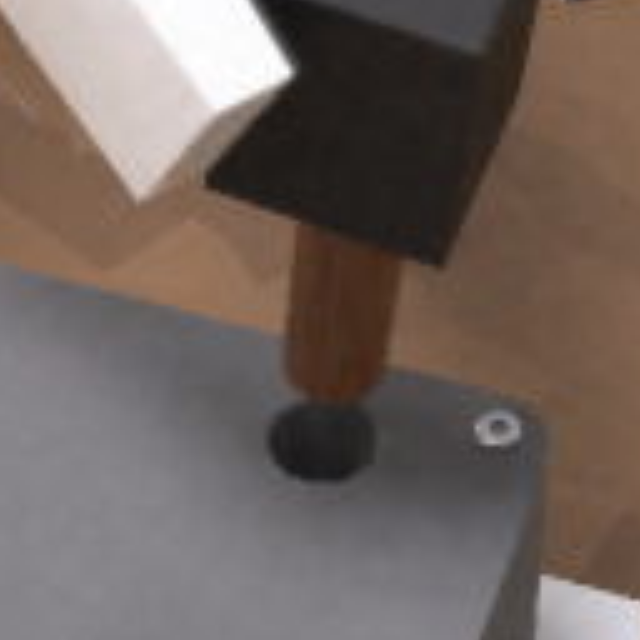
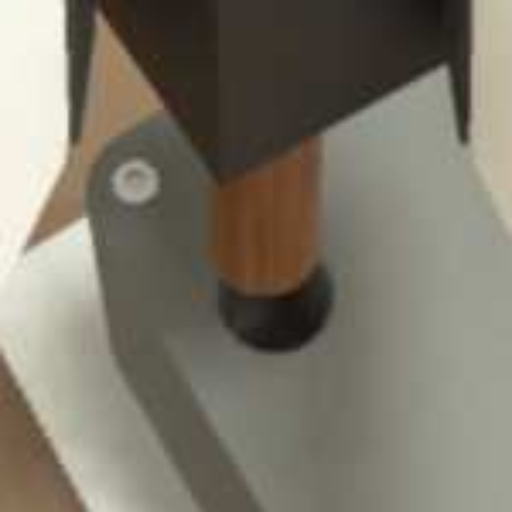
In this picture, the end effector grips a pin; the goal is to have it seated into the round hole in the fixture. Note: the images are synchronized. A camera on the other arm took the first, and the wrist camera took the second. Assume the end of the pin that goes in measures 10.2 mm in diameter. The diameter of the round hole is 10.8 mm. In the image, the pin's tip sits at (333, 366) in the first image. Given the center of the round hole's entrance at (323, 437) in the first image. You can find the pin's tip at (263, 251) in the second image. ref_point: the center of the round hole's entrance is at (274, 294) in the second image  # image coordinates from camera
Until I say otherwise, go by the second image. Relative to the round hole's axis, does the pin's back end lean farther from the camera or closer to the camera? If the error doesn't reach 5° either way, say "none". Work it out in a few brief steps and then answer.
If it were straight, the pin would be seen about 21° from end-on
It's seen about 30° from end-on
Its back end leans 30 - 21 = 9° farther from the camera, so its leading end points closer to the camera
So: farther
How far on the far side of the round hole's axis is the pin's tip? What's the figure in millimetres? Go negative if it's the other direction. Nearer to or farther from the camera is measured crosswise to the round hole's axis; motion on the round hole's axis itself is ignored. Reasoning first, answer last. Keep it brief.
The second image: leading end at (263, 251), round hole at (274, 294)
The first image: leading end at (333, 366), round hole at (323, 437)
Let g be the gap along the axis, d the offset away from the second image's camera, and s the offset to the right in the second image
s ≈ -1.0 mm
In the second image it looks 3.7 mm out along the axis: 0.34 g + 0.94 d + 0.01 s = 3.7
In the first image it looks 6.7 mm out along the axis: 0.65 g - 0.61 d - 0.45 s = 6.7
Solving: g = 9.9 mm, d = 0.4 mm
So: 0.4
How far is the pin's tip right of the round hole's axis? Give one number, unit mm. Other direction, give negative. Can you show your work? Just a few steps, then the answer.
Leading end at (263, 251), round hole at (274, 294)
Gap along the axis ≈ 9.9 mm
Pushed straight in, it lands at (264, 290)
Its miss has a component of 10.6 px left
Scale that way ≈ 10.53 px/mm
Offset = 10.6 / 10.53 = 1.0 mm
So: -1.0
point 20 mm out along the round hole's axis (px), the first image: (321, 296)
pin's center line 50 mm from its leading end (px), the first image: (385, 10)
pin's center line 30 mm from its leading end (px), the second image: (264, 57)
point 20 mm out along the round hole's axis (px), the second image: (274, 211)
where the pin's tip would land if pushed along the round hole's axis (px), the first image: (334, 434)
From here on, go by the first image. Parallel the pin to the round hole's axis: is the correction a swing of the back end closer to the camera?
no
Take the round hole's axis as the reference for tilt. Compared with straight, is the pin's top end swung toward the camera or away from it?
The top end is swung toward the camera.
